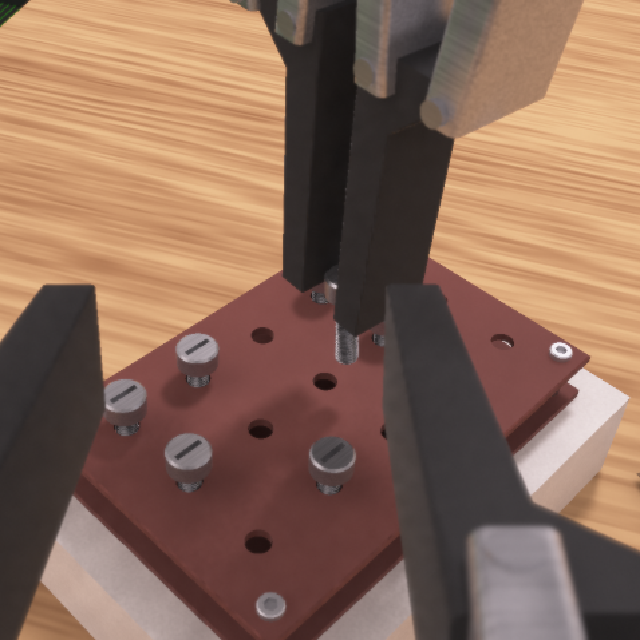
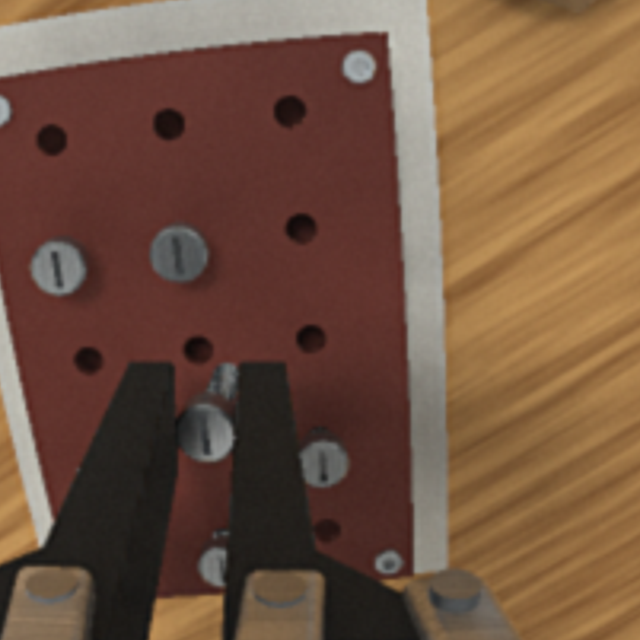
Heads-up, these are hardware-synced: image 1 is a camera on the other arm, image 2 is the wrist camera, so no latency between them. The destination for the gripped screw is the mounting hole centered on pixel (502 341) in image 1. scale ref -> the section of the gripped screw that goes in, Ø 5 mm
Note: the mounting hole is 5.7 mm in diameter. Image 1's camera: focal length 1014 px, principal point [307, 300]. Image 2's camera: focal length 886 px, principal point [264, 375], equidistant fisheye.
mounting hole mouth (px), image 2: [290, 111]

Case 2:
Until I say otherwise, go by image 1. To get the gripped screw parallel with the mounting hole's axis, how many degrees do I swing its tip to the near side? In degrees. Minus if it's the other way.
-4
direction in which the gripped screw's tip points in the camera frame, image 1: [0.02, 0.79, 0.61]
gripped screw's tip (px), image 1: [346, 358]
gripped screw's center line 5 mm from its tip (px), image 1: [346, 340]
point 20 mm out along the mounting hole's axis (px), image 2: [293, 125]
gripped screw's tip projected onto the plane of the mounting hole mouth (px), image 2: [230, 349]

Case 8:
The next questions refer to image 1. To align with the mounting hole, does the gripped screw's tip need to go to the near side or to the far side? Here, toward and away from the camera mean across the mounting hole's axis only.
far side

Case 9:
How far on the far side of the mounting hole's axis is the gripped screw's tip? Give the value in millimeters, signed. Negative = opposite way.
-28.0

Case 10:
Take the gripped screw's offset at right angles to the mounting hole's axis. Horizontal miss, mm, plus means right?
-34.4 mm
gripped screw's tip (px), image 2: [227, 375]
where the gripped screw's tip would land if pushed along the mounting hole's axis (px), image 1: [342, 396]
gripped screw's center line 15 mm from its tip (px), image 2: [213, 413]
